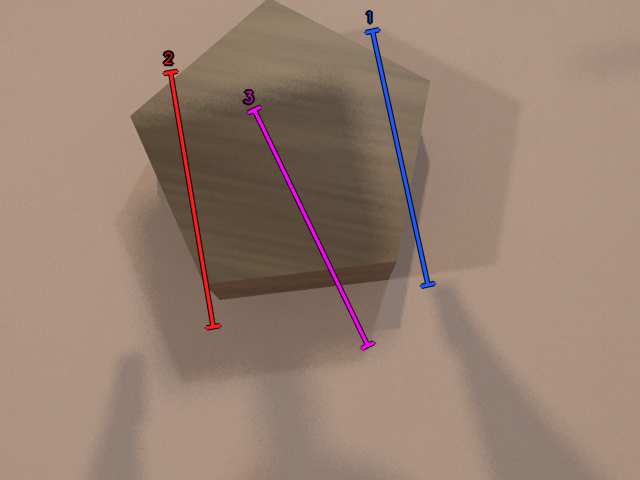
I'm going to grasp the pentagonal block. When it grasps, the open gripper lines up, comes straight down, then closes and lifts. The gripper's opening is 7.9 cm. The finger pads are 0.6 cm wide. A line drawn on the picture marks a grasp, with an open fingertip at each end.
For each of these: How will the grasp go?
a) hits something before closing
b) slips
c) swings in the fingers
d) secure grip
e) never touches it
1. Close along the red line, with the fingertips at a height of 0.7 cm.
d
